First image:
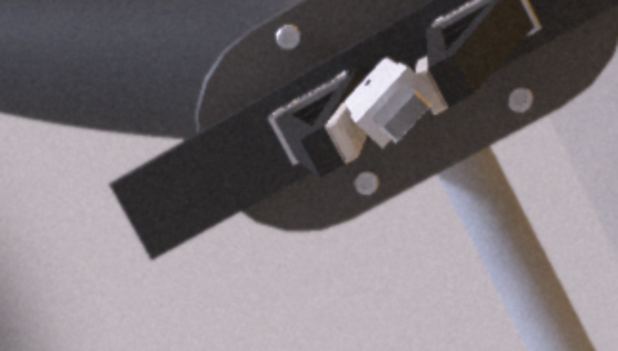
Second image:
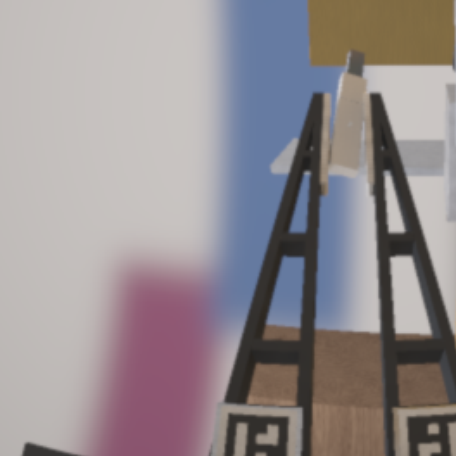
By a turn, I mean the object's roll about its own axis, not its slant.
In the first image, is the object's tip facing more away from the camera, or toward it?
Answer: toward
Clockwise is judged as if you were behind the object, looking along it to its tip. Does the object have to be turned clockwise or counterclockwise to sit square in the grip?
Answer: counterclockwise
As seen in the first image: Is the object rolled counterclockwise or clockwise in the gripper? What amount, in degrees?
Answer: counterclockwise, 18.3°
